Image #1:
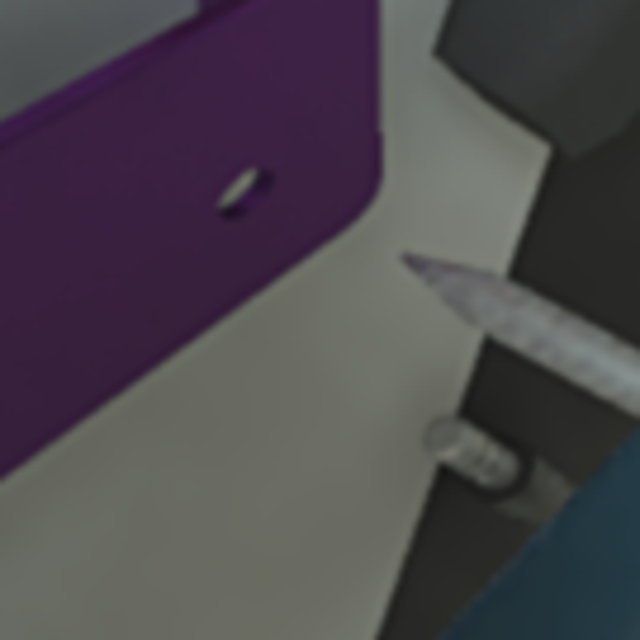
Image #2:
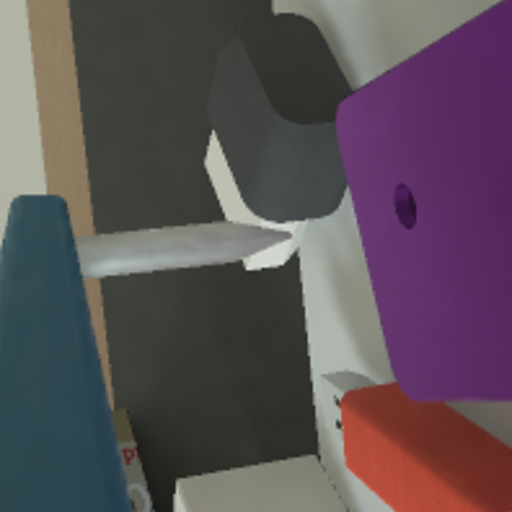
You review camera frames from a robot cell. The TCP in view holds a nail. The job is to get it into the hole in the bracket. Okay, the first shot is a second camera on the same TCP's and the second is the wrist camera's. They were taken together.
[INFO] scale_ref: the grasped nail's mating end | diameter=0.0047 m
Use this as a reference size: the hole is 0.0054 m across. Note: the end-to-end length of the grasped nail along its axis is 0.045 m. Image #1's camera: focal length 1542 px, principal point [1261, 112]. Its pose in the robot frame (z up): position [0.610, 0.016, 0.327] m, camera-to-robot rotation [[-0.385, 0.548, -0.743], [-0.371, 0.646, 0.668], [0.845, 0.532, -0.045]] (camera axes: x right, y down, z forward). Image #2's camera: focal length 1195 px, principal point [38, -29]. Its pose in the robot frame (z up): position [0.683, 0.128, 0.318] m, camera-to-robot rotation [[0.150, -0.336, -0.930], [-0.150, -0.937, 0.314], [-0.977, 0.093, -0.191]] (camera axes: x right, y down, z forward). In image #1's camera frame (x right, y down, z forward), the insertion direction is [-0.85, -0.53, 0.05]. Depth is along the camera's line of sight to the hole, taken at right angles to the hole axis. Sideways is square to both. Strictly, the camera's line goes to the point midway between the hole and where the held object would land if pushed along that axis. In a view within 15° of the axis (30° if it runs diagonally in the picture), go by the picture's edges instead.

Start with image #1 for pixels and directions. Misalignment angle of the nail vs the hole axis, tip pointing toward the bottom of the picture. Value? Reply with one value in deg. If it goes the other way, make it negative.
4

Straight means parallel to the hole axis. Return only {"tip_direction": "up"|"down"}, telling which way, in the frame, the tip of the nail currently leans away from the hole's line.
{"tip_direction": "down"}

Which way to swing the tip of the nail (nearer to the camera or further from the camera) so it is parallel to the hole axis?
further

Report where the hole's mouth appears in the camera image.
[247, 193]

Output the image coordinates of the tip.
[402, 254]

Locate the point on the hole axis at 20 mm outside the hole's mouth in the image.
[440, 319]

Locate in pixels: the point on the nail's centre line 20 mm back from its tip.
[611, 368]

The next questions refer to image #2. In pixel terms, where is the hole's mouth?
[405, 206]

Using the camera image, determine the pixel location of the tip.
[291, 235]

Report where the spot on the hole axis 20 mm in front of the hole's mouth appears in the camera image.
[244, 229]

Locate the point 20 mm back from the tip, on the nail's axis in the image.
[122, 253]

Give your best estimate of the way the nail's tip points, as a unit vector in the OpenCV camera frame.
[0.99, -0.09, 0.08]

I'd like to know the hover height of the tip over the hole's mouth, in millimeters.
13.8 mm

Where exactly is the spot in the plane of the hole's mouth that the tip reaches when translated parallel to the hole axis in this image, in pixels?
[399, 219]

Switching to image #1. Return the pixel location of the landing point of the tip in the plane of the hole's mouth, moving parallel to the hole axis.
[270, 169]

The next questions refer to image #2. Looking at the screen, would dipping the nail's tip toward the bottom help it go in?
No

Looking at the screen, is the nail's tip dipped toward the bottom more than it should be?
Yes

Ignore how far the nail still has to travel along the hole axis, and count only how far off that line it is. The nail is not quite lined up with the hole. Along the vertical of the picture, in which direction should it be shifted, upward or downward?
Upward

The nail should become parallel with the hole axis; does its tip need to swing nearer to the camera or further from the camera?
further
